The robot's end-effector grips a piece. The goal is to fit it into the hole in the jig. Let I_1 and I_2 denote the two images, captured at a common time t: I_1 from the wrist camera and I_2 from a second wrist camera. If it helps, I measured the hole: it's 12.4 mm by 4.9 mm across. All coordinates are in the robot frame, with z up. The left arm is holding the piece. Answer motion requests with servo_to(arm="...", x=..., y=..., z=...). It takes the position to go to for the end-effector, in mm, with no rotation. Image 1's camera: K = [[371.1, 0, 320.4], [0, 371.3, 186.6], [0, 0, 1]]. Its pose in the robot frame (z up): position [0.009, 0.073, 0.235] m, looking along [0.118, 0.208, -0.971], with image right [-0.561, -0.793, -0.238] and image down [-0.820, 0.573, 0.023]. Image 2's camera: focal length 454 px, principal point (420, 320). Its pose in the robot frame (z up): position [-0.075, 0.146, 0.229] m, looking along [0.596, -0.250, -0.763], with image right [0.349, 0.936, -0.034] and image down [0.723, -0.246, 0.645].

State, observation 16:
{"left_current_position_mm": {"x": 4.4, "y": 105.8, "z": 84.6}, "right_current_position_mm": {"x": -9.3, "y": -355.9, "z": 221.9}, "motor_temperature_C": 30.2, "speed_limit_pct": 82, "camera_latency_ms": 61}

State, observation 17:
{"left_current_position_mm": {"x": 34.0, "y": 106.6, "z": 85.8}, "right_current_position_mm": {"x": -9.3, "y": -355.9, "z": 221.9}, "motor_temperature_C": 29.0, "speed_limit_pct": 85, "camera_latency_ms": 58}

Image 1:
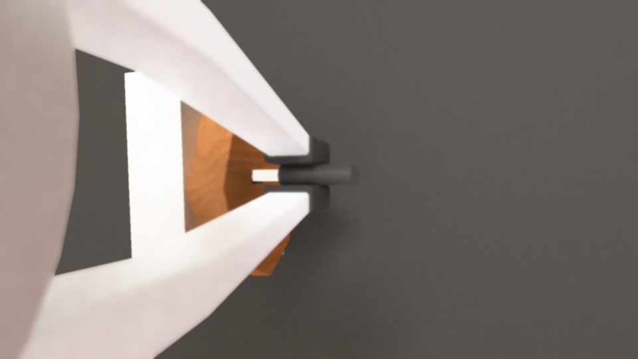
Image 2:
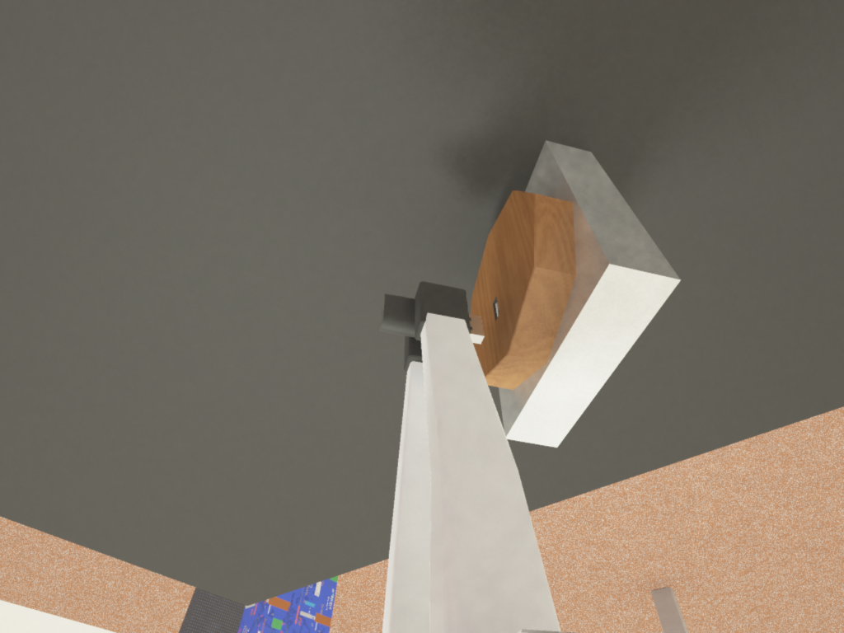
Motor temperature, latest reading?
29.0 C

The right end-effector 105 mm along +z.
servo_to(arm="right", x=-9.3, y=-355.9, z=326.9)

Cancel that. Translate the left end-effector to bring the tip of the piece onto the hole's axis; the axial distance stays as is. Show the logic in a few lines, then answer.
Now at {"x": 34.0, "y": 106.6, "z": 85.8}
Move by {"x": -0.6, "y": 0.4, "z": -15.4}
x: 34.0 - 0.6 = 33.4
y: 106.6 + 0.4 = 107.0
z: 85.8 - 15.4 = 70.4
Final answer: servo_to(arm="left", x=33.4, y=107.0, z=70.4)
